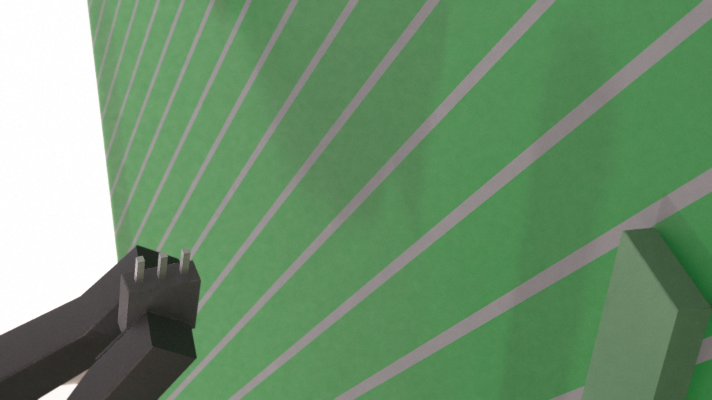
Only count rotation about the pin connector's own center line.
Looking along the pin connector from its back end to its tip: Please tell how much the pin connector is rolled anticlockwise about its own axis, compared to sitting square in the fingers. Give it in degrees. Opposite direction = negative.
-9
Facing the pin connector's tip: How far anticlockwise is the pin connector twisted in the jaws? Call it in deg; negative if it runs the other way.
9
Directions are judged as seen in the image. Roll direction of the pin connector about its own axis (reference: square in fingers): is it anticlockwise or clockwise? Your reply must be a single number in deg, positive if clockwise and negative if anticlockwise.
-9
